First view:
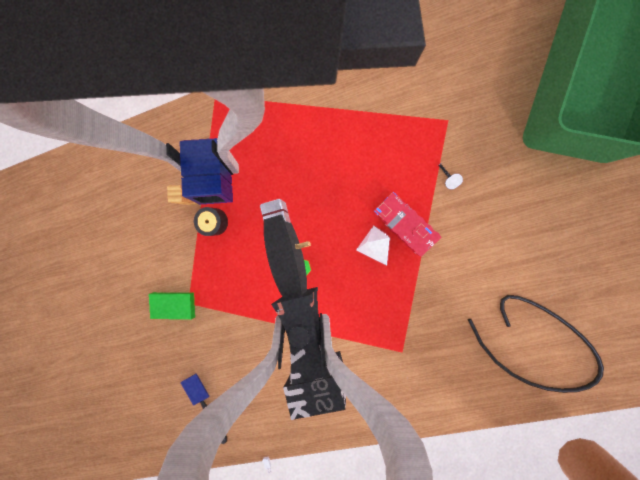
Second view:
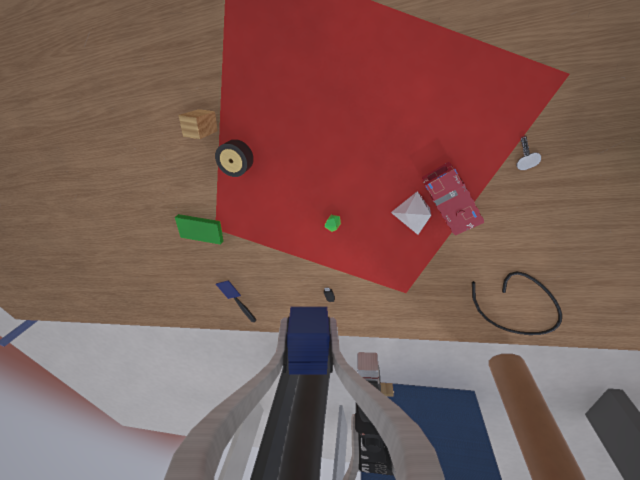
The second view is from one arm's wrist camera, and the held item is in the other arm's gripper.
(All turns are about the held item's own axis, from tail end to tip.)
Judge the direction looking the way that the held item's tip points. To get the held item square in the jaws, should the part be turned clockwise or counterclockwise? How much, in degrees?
11° clockwise

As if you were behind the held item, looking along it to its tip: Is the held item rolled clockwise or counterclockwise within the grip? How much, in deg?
11° counterclockwise

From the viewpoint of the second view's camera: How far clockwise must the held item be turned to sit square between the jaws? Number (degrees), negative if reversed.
-11

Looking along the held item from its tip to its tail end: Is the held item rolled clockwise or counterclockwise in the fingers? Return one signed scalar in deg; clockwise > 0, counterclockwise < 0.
+11

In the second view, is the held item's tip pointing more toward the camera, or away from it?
Toward
